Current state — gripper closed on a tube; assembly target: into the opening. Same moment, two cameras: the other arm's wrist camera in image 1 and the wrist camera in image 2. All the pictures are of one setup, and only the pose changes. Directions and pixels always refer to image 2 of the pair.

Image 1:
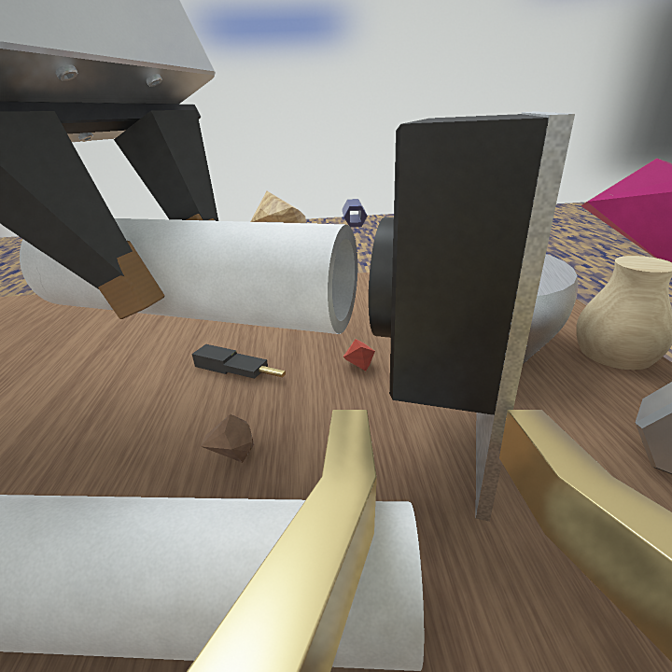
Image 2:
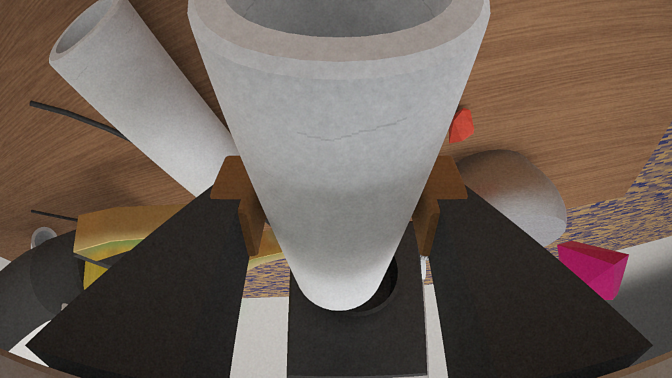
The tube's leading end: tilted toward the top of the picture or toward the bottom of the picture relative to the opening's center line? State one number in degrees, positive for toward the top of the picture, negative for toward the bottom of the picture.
0
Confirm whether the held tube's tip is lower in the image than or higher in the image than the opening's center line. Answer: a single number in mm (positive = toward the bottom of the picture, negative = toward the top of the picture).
1.1
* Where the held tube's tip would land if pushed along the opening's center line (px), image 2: (338, 273)
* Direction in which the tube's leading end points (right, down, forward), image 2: [0.00, 0.48, 0.88]

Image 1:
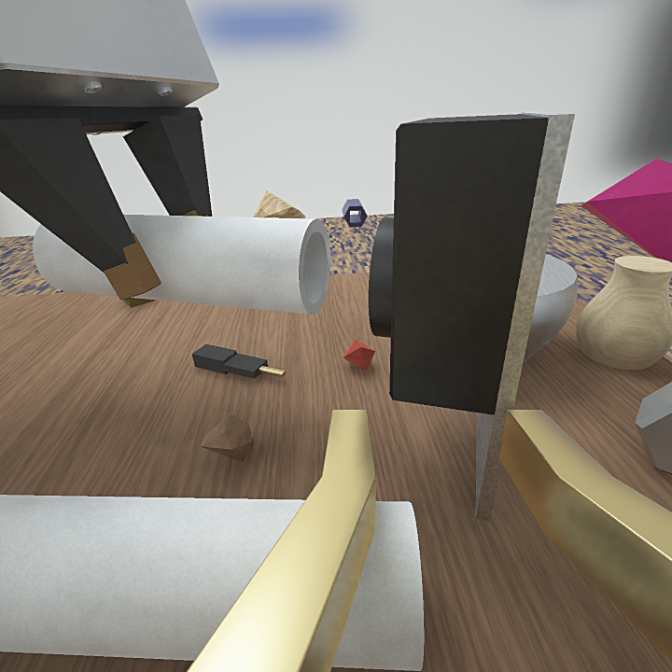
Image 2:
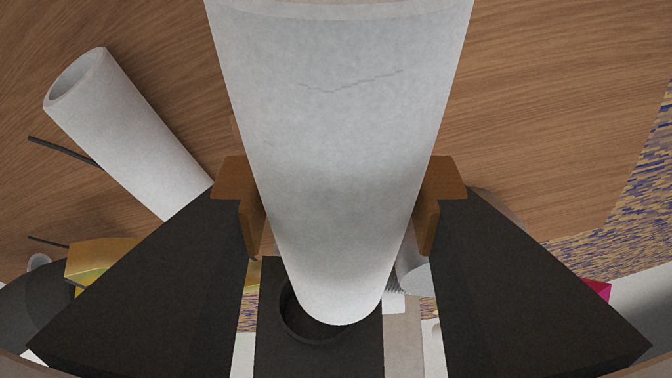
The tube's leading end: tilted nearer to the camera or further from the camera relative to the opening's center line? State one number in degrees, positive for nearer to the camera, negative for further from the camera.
0
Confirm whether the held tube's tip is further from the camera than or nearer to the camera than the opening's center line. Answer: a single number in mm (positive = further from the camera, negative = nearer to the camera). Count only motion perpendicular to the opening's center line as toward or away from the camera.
0.3
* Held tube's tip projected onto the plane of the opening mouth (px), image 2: (338, 299)
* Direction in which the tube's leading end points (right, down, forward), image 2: [0.00, 0.56, 0.83]

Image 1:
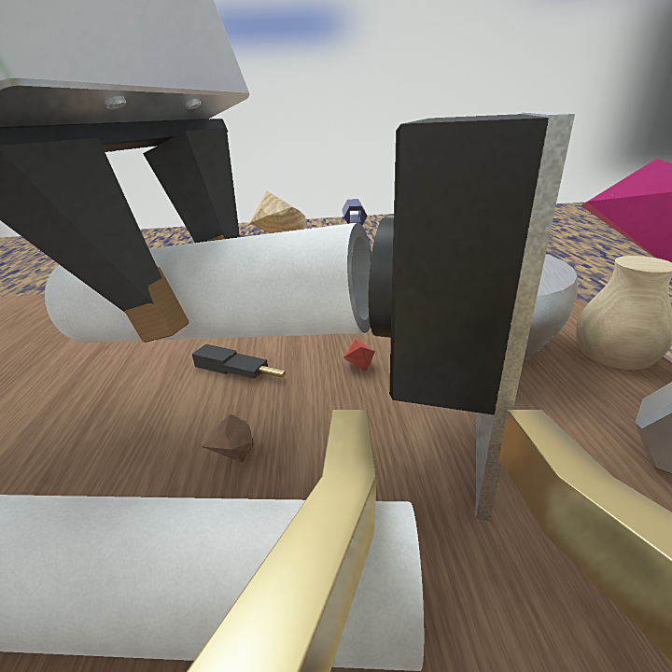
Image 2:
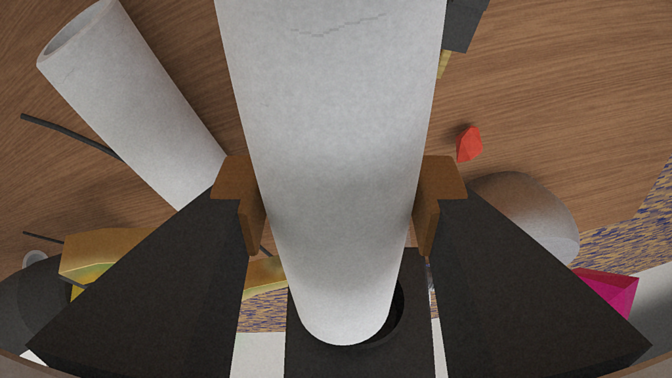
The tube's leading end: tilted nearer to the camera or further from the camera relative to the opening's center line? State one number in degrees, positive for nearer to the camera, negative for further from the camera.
8
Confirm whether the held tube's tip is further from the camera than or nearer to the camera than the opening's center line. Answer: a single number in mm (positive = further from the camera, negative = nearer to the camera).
-2.4
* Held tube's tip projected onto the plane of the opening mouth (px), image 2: (343, 304)
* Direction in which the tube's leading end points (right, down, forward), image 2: [0.03, 0.67, 0.74]
